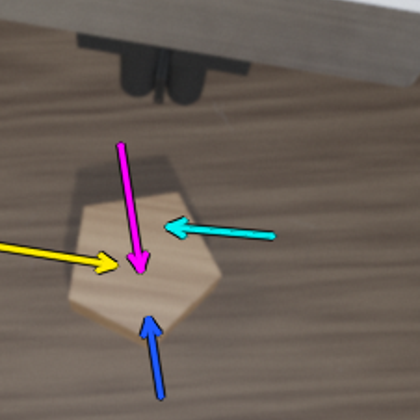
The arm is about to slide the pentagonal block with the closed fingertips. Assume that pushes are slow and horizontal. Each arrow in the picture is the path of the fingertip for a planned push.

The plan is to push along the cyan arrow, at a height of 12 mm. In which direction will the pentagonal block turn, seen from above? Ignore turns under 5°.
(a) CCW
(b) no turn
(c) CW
a

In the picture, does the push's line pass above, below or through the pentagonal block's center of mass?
Above it

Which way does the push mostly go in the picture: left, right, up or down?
left

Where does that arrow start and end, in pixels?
From (272, 236) to (169, 226)
